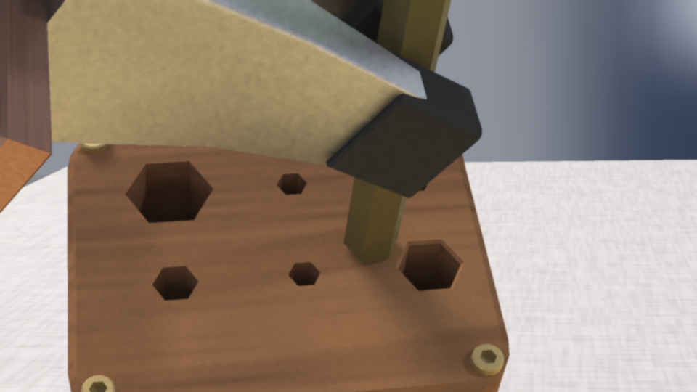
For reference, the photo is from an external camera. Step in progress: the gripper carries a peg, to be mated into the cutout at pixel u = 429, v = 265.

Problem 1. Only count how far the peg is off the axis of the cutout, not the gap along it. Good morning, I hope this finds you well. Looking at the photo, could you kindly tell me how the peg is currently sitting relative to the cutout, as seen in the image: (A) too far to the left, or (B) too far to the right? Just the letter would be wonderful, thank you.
A
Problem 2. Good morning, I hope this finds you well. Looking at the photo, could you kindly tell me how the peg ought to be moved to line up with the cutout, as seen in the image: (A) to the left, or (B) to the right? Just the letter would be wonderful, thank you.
B
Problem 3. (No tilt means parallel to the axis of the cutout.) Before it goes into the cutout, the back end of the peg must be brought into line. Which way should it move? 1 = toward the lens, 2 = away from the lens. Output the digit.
2
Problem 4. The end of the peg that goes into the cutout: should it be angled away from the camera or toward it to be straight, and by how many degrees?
Toward the camera, 2°
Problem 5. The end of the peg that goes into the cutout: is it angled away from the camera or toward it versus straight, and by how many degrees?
Away from the camera, 2°
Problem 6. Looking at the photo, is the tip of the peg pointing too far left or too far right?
It's pointing too far left.
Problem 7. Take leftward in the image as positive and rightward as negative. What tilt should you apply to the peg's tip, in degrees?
-2°
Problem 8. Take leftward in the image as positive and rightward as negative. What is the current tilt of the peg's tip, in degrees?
2°
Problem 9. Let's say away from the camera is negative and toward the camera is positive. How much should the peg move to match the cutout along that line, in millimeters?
+3 mm
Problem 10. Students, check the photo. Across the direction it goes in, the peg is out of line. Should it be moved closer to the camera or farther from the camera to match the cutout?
Closer
